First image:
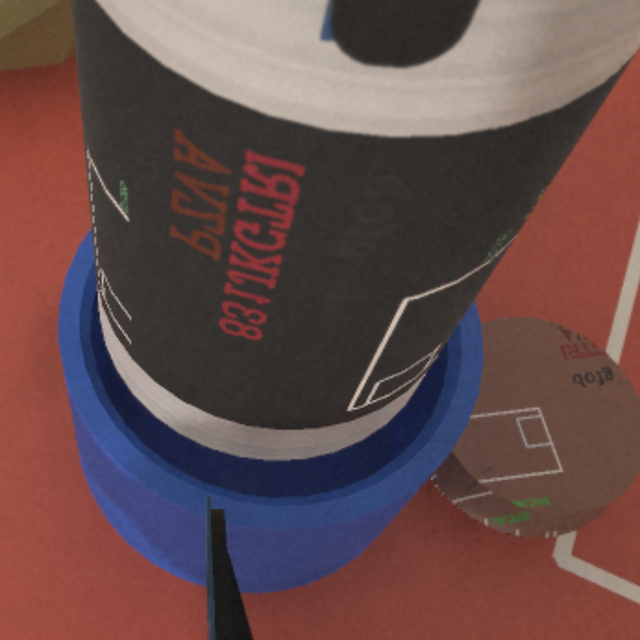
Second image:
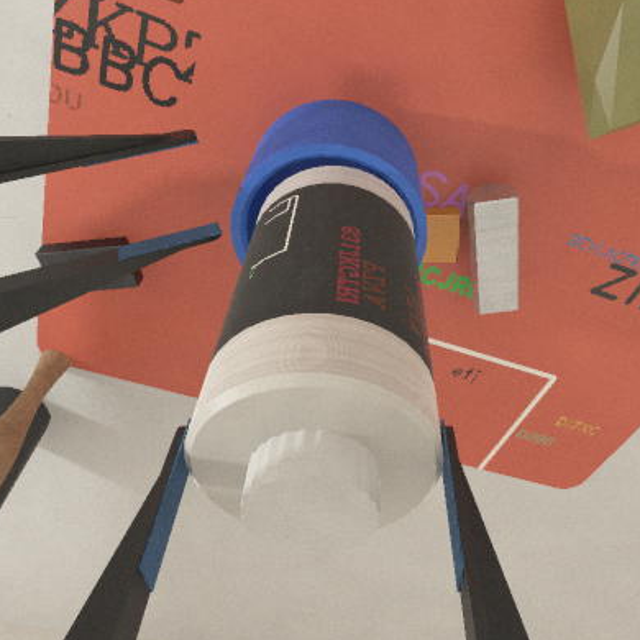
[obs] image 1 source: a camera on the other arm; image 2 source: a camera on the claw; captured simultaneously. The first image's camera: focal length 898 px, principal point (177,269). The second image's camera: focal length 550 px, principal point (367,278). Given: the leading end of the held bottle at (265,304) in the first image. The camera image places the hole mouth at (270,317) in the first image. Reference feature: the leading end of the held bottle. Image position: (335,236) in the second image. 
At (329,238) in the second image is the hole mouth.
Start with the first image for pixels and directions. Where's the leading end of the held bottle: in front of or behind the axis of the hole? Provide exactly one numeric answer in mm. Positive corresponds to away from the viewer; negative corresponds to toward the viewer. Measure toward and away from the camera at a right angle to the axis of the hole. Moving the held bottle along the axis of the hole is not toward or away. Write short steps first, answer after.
The first image: leading end at (265,304), hole at (270,317)
The second image: leading end at (335,236), hole at (329,238)
Let g be the gap along the axis, d the offset away from the first image's camera, and s the offset to the right in the first image
s ≈ -1.5 mm
In the first image it looks 2.2 mm out along the axis: 0.48 g + 0.88 d + 0.01 s = 2.2
In the second image it looks 2.5 mm across the axis (right is positive): 1.0 d - 0.05 s = 2.5
Solving: g = 0.2 mm, d = 2.4 mm
So: +2.4
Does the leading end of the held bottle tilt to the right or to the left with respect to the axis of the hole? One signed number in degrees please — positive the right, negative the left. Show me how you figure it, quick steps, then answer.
Leading end at (265,304)
50 mm back along its center line: (306,137)
If it were straight, that would be at (306,137)
The difference has a component of 0.0 px to the right
At about 7.02 px/mm, that's 0.0 / 7.02 = 0.0 mm
Its tail end leans asin(0.0 / 50) = 0° that way
So: 0
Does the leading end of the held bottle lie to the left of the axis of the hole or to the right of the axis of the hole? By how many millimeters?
1.5 mm left
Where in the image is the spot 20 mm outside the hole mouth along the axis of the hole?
(284,262)
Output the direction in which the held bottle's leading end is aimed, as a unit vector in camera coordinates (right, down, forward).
[-0.03, 0.51, 0.86]
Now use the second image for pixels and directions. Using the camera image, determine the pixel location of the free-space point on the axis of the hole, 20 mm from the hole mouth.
(326,265)
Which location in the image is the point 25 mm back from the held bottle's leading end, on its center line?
(332,271)
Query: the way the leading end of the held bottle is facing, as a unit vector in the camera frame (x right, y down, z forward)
[0.00, -0.58, 0.81]
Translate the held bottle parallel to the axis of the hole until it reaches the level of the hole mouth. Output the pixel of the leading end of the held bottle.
(335,236)
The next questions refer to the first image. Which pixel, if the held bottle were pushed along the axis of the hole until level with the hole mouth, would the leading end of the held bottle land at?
(265,304)
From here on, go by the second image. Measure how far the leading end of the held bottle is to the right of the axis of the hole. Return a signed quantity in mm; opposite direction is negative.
+2.5
